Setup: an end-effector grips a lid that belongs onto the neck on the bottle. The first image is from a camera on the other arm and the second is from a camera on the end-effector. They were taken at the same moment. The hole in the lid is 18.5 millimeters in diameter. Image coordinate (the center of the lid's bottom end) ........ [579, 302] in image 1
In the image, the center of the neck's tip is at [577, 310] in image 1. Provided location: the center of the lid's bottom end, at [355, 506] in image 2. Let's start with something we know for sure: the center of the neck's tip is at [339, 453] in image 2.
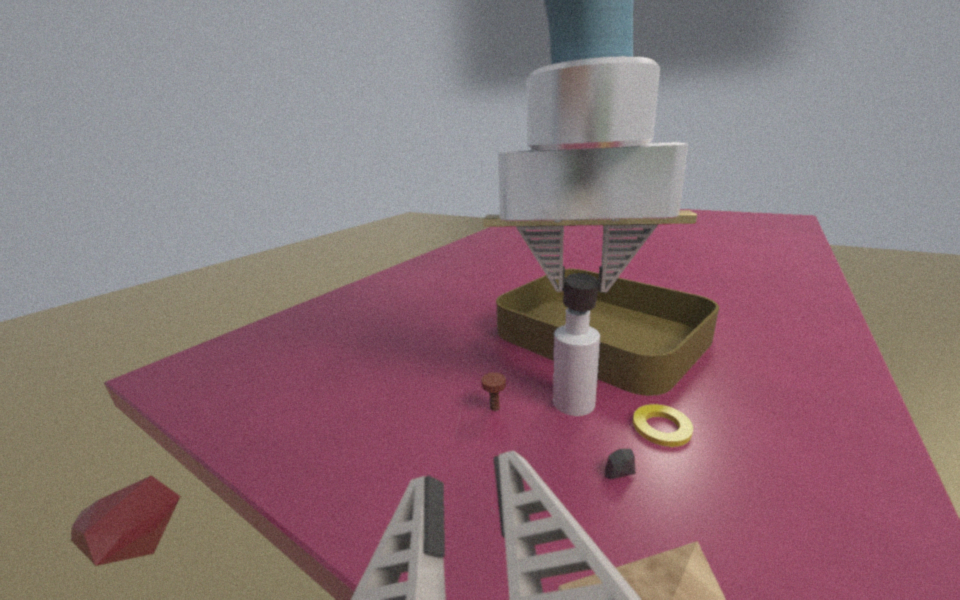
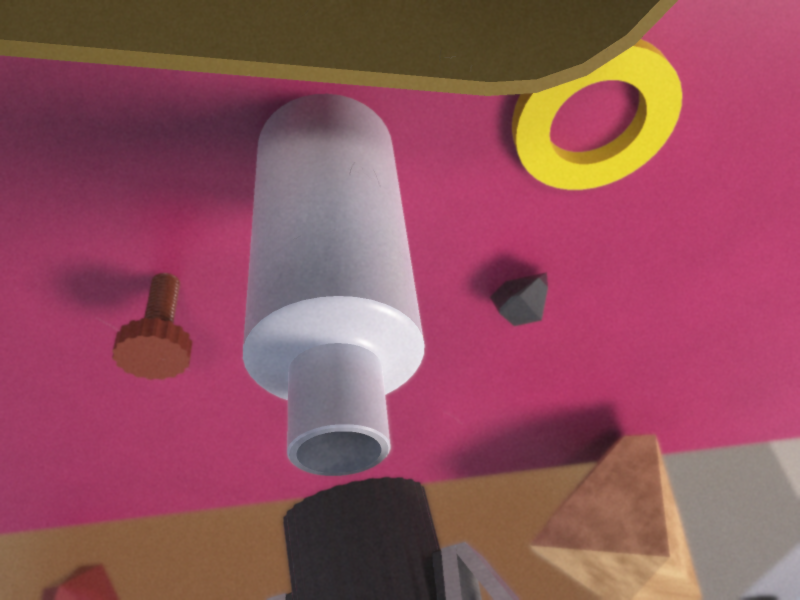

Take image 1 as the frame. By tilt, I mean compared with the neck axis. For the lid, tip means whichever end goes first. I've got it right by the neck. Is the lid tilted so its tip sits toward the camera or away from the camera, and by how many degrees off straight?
Tip away from the camera, 8°
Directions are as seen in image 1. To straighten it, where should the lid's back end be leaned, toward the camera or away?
It should be leaned away from the camera.
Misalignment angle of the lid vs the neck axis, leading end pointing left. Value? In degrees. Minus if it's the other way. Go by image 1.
4
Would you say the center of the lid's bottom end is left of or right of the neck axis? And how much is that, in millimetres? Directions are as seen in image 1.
right, 0.5 mm
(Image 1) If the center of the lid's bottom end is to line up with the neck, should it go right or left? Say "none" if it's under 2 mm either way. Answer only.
none
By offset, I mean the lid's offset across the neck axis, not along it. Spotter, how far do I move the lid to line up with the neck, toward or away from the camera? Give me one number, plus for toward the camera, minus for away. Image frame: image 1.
-3.9 mm
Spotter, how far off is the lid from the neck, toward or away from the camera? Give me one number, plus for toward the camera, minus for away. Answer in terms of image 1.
+3.9 mm
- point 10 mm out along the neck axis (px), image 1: [578, 297]
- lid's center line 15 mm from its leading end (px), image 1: [581, 284]
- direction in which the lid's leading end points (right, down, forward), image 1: [0.01, 0.85, 0.52]
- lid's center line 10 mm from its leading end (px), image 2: [367, 572]
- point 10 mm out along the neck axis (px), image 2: [341, 512]
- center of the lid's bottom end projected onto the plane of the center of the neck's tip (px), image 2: [352, 461]
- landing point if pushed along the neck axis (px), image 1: [578, 312]
